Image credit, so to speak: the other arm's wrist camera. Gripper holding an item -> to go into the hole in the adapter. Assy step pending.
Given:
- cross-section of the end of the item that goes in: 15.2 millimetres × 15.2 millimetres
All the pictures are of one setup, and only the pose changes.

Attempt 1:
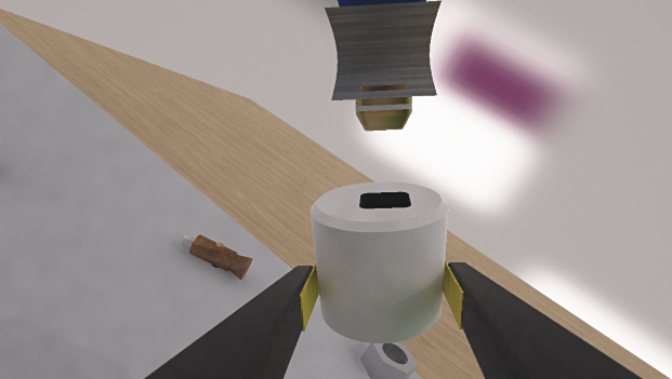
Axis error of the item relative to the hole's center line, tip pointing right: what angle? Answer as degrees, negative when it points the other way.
0
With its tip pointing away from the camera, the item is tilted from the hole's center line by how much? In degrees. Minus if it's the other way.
0
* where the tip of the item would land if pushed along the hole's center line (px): [384, 199]

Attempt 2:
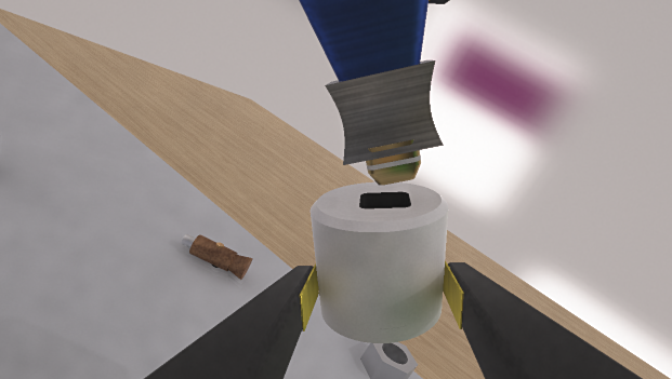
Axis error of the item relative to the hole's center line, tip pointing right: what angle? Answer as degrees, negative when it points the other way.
9
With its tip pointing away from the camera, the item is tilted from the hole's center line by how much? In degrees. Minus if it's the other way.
1
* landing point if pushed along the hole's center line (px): [395, 202]

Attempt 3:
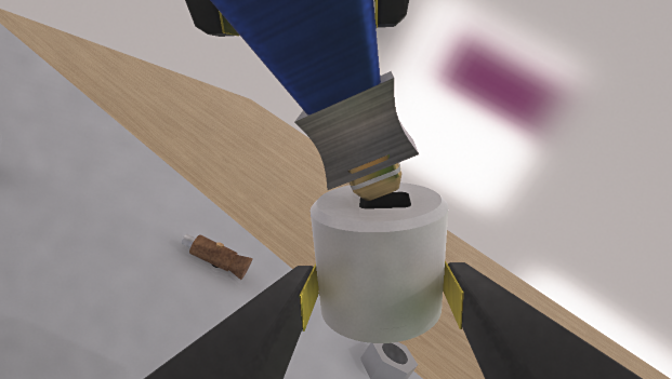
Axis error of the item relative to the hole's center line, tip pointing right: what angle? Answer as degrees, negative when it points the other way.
20
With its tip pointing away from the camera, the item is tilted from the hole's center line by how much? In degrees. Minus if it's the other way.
5
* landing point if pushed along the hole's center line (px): [382, 201]

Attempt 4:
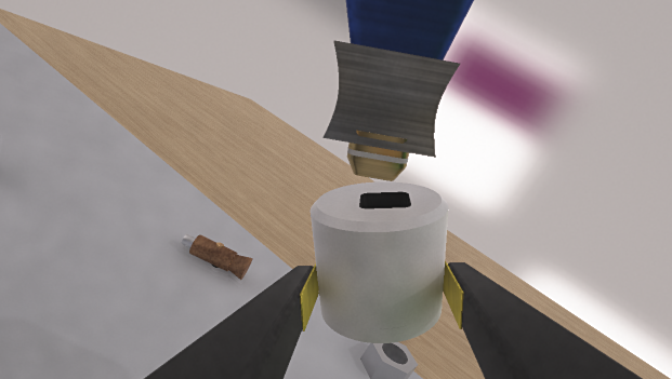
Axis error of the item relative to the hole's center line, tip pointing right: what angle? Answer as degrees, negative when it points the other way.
-12
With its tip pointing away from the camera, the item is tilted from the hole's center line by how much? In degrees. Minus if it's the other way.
2
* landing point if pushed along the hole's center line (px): [375, 215]

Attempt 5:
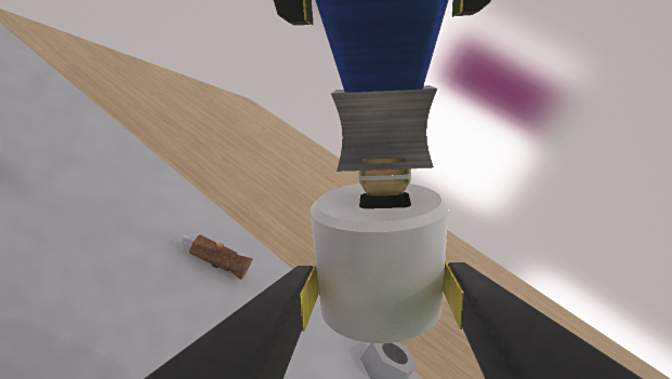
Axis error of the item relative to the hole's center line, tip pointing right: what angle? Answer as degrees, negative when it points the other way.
0
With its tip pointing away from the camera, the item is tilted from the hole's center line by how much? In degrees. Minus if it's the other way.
0
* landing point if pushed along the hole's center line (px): [384, 199]
